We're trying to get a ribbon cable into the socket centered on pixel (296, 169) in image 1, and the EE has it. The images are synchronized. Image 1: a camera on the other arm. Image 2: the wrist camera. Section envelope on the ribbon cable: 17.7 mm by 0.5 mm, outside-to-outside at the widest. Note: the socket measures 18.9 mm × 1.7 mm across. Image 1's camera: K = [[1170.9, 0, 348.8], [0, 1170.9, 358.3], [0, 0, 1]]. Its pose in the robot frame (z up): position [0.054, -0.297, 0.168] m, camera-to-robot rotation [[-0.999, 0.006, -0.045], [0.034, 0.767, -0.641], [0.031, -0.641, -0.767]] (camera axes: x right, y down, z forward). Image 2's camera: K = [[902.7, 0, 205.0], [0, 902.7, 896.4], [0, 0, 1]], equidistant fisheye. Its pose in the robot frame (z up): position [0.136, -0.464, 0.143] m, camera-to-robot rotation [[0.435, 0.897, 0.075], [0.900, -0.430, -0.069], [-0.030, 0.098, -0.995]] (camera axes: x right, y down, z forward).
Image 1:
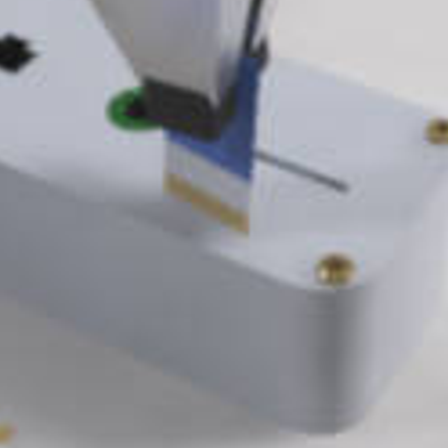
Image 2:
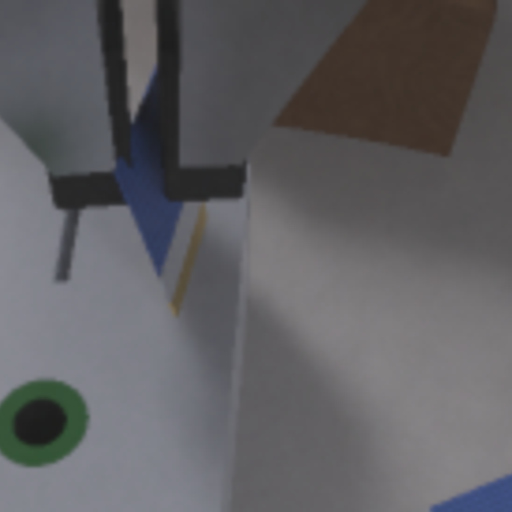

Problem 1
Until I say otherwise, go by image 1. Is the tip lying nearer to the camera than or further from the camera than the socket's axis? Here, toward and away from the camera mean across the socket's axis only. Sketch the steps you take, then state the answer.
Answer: Image 1: tip at (206, 212), socket at (296, 169)
Image 2: tip at (191, 265), socket at (70, 227)
Let g be the gap along the axis, d the offset away from image 1's camera, and s the offset to the right in image 1
s ≈ -15.2 mm
In image 1 it looks -6.9 mm out along the axis: 0.76 g + 0.65 d + 0.03 s = -6.9
In image 2 it looks 13.7 mm across the axis (right is positive): -0.97 d - 0.24 s = 13.7
Solving: g = 0.4 mm, d = -10.4 mm
So: Nearer
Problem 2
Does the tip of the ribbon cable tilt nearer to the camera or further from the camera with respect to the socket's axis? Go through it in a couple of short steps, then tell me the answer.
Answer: If it were straight, the ribbon cable would be seen about 47° from end-on
It's seen about 53° from end-on
Its rear end leans 53 - 47 = 6° further from the camera, so its tip points nearer to the camera
So: Nearer
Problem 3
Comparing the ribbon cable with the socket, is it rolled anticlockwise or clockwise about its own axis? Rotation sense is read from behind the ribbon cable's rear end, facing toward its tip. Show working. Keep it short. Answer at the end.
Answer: Across its tip, its midline runs from (166, 190) to (246, 235)
Matched to the socket, that would run from (161, 193) to (251, 231)
So it's rolled about 8° clockwise
So: Clockwise
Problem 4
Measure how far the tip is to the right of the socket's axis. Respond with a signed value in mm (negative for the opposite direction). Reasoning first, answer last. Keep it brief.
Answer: Tip at (206, 212), socket at (296, 169)
Gap along the axis ≈ 0.6 mm
Pushed straight in, it lands at (206, 215)
Its miss has a component of 92.6 px to the left
Scale that way ≈ 6.09 px/mm
Offset = 92.6 / 6.09 = 15.2 mm
So: -15.2
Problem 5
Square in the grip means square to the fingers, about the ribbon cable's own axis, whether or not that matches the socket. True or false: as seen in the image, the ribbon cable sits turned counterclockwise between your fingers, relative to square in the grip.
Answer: False
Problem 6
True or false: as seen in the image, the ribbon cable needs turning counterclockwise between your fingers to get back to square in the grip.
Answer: True
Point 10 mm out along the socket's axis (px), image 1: (296, 122)
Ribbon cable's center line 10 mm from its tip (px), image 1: (207, 160)
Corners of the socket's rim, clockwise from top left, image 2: (73, 177), (85, 177), (67, 280), (55, 280)
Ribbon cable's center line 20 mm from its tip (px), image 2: (158, 171)
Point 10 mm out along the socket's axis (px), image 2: (58, 184)
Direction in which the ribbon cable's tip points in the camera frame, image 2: [0.17, -0.07, 0.98]
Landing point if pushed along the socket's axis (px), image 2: (191, 267)
